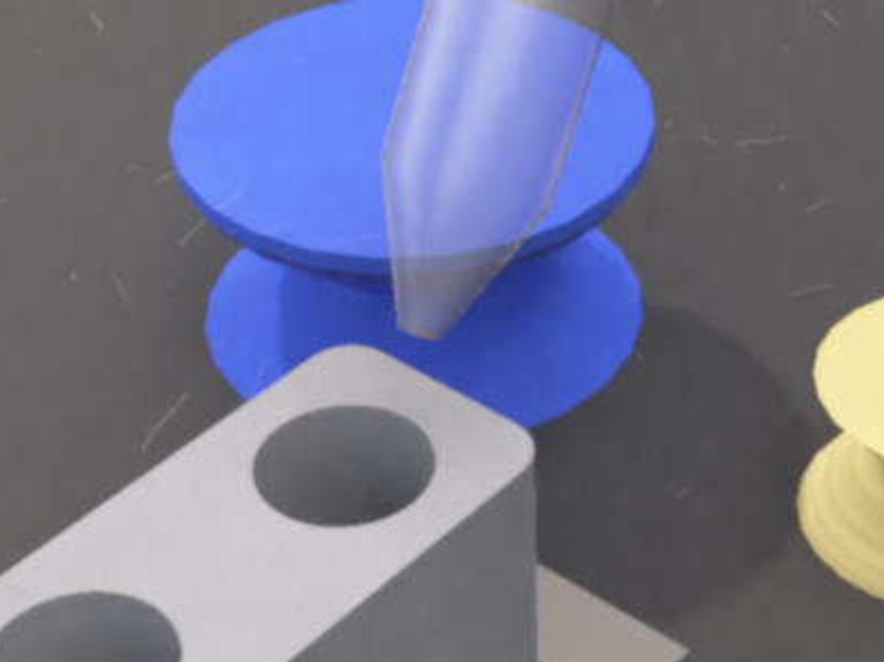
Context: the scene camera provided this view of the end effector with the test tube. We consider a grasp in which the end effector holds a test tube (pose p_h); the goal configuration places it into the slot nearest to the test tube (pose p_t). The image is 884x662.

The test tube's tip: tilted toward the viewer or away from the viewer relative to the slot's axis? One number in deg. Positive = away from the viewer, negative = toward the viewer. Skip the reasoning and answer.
-28
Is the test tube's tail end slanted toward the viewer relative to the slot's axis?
No
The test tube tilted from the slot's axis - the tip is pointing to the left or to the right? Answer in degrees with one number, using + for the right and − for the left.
-21
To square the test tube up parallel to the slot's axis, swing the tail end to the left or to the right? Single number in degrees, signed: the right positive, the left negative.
-21
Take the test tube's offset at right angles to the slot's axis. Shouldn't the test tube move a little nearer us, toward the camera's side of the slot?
No
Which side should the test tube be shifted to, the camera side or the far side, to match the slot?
The far side, 9.2 mm.
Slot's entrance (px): (344, 464)
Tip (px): (419, 333)
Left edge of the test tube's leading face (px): (398, 326)
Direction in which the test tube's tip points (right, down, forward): [-0.30, 0.92, 0.23]
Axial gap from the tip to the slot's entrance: 26.8 mm
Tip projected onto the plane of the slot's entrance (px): (430, 507)
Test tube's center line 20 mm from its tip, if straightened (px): (409, 183)
